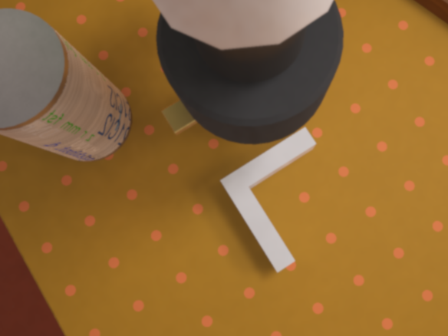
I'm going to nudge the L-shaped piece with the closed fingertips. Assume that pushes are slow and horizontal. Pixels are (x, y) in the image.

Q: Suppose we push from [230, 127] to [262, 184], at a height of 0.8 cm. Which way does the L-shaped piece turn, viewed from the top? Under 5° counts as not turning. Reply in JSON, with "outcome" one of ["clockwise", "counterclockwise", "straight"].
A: {"outcome": "straight"}
